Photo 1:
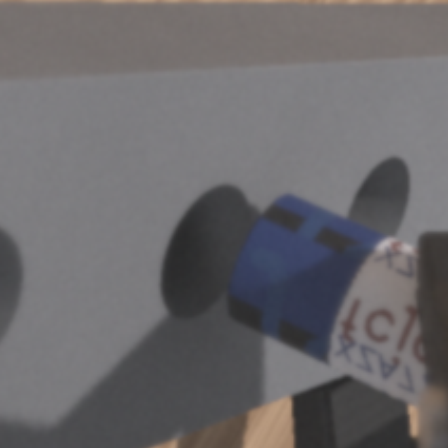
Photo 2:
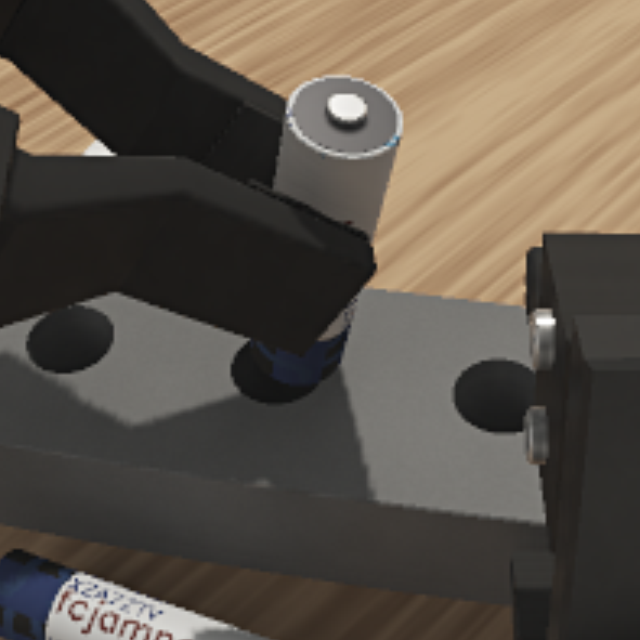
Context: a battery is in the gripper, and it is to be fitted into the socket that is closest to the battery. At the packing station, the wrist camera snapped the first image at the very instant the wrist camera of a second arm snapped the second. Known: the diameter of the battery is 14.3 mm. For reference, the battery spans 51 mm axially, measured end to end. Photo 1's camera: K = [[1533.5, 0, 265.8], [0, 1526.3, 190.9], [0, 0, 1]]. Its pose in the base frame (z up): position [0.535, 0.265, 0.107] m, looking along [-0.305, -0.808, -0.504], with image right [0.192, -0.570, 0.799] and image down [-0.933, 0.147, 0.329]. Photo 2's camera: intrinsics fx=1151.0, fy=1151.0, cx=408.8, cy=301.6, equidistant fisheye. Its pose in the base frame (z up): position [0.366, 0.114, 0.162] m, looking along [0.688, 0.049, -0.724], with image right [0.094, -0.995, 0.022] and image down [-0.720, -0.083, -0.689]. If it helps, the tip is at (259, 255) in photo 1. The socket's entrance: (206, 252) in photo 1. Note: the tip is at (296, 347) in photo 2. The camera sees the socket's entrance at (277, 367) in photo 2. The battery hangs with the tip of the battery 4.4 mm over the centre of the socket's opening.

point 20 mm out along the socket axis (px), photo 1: (369, 324)
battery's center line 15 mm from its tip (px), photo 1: (390, 315)
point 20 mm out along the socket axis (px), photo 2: (269, 276)
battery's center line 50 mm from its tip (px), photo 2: (345, 113)
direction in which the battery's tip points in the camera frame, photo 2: [-0.19, 0.59, 0.78]
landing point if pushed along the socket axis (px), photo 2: (298, 366)
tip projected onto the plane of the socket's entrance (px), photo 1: (226, 241)

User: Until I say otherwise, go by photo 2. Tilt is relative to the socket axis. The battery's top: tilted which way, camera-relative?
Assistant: Toward the camera.

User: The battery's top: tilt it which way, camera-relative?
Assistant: Away from the camera.

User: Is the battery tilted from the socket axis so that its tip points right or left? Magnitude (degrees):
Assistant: left, 9°

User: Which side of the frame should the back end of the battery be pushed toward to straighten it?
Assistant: Left

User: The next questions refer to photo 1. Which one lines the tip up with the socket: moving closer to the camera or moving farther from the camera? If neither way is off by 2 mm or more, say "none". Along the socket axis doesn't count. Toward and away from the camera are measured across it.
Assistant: closer

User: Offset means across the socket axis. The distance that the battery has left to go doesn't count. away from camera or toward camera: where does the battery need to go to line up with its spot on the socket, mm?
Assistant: toward camera, 2.6 mm
